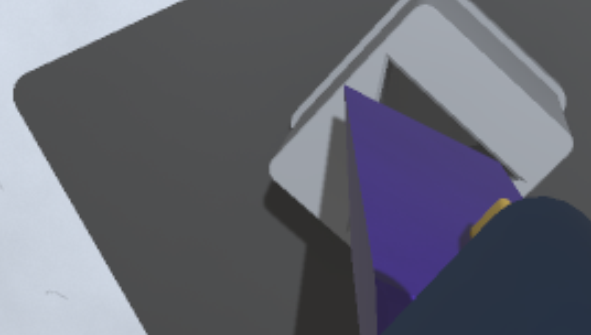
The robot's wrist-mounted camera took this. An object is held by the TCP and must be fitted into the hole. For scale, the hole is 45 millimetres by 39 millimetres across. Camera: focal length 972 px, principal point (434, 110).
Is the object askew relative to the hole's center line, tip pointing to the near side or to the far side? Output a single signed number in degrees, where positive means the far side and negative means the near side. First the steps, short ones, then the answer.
Tip at (398, 167)
50 mm back along its center line: (423, 247)
If it were straight, that would be at (377, 256)
The difference has a component of 16.2 px to the near side
At about 5.26 px/mm, that's 16.2 / 5.26 = 3.1 mm
Its back end leans asin(3.1 / 50) = 4° that way, so its tip points to the far side
Answer: 4
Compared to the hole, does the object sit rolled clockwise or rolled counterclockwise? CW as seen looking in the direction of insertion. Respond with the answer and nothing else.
counterclockwise
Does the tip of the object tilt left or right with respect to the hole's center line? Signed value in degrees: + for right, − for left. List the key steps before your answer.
Tip at (398, 167)
50 mm back along its center line: (423, 247)
If it were straight, that would be at (377, 256)
The difference has a component of 43.5 px right
At about 5.68 px/mm, that's 43.5 / 5.68 = 7.7 mm
Its back end leans asin(7.7 / 50) = 9° that way, so its tip points left
Answer: -9
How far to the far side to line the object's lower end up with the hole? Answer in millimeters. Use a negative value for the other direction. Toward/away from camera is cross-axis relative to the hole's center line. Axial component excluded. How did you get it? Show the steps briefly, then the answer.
Tip at (398, 167), hole at (419, 157)
Gap along the axis ≈ 24.2 mm
Pushed straight in, it lands at (405, 136)
Its miss has a component of 17.7 px to the near side
Scale that way ≈ 3.81 px/mm
Offset = 17.7 / 3.81 = 4.6 mm
Answer: 4.6
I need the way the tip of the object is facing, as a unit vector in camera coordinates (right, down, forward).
[-0.12, -0.23, 0.97]
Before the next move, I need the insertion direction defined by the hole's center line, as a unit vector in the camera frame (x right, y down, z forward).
[0.04, -0.26, 0.97]
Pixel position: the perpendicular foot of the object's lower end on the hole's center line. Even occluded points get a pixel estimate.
(413, 190)
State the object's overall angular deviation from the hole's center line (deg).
10
